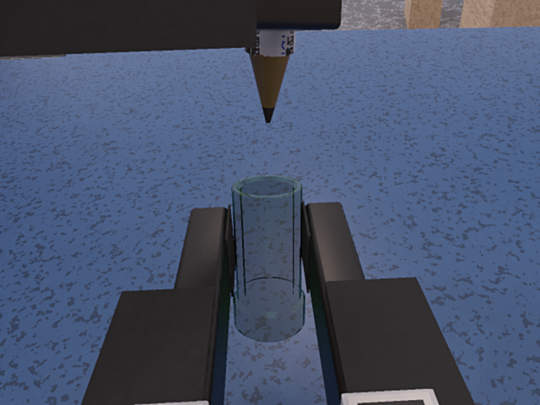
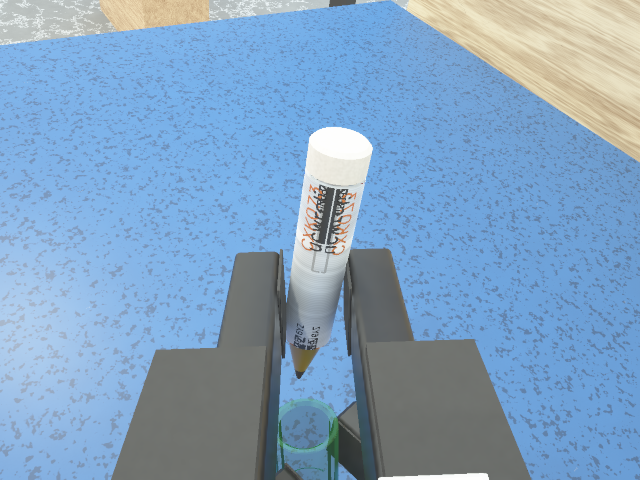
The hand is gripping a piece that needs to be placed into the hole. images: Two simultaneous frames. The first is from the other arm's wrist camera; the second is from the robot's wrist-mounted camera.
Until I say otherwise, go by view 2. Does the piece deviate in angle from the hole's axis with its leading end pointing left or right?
Left

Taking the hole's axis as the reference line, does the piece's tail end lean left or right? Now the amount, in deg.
Right, 9°

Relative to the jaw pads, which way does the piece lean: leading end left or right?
Left

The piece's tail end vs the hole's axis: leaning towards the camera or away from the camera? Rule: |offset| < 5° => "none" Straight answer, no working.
Towards

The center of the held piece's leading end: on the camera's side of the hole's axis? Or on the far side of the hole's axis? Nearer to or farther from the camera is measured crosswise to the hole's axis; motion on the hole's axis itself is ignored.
Far side

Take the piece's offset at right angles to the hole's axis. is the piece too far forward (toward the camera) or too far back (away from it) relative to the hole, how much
too far back, 2.4 mm
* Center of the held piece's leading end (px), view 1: (268, 122)
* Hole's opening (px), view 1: (266, 185)
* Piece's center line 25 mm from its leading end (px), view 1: (269, 40)
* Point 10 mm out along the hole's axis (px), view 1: (266, 156)
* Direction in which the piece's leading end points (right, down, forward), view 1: [-0.03, 0.85, 0.53]
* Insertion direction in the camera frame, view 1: [0.01, 0.93, 0.37]
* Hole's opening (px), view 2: (304, 424)
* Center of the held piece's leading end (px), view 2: (298, 377)
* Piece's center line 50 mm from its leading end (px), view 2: (319, 261)
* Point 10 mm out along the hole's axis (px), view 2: (303, 404)
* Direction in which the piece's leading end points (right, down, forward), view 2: [-0.15, 0.78, 0.61]
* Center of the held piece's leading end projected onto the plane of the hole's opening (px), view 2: (301, 418)
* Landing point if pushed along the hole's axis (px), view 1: (269, 182)
